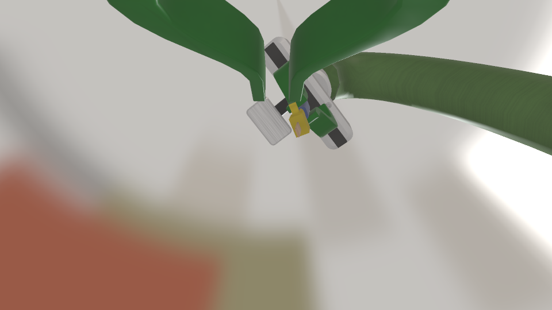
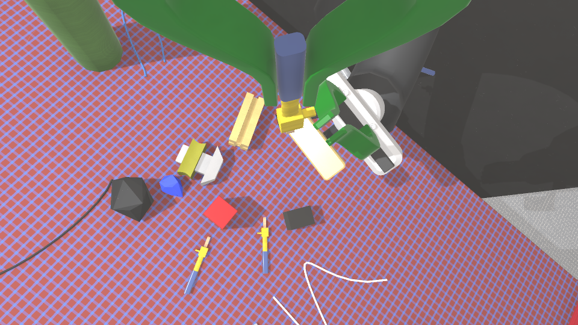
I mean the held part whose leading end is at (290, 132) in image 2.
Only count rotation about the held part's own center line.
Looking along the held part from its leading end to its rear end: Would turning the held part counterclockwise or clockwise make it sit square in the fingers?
counterclockwise

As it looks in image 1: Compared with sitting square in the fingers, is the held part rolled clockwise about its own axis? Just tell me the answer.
yes

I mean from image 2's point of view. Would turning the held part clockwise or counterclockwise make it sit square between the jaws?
clockwise
